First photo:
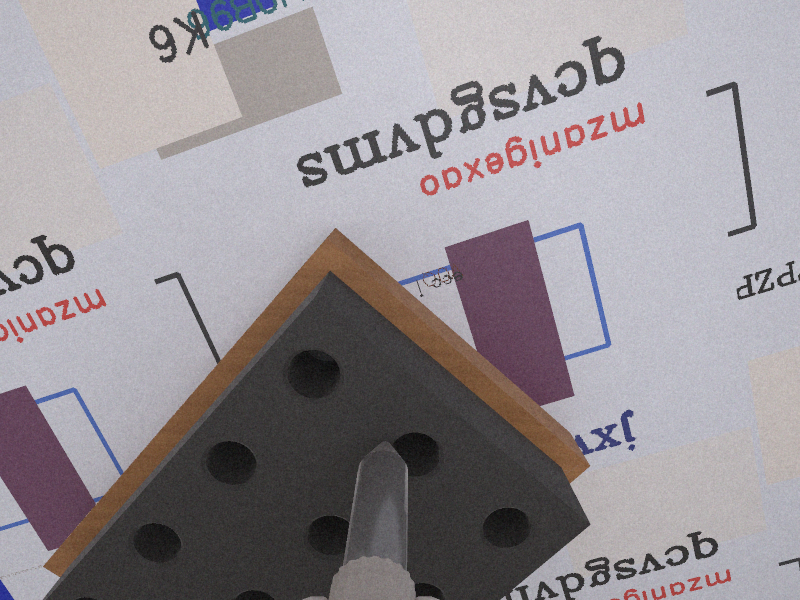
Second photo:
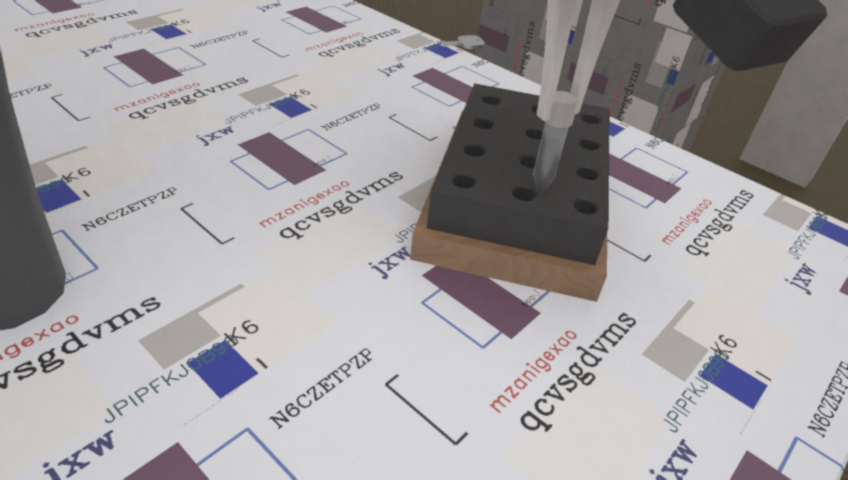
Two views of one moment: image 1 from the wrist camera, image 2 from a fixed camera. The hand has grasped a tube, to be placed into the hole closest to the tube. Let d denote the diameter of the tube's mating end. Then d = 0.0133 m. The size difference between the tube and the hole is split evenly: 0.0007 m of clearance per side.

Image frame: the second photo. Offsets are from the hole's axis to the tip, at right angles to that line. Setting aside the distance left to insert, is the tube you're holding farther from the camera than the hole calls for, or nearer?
Farther
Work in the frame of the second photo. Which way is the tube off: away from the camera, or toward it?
away
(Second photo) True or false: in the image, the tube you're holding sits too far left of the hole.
False
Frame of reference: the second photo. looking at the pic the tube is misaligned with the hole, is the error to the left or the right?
to the right
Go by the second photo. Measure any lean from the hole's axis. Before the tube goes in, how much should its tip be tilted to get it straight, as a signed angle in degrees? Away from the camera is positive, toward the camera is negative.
+2°
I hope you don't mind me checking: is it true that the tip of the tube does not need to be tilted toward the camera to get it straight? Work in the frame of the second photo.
Yes
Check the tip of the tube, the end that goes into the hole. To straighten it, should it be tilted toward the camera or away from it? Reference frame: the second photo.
Away from it
